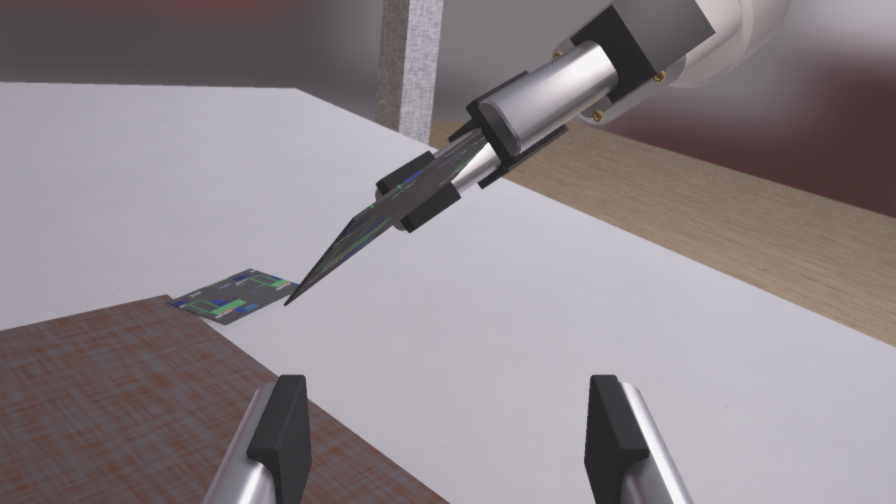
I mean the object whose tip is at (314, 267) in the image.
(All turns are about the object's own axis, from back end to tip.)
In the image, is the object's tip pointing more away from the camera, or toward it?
Toward
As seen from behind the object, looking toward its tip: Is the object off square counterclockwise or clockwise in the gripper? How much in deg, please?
Clockwise, 8°
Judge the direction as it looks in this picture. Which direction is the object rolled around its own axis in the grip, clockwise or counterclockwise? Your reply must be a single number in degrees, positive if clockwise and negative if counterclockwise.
-8
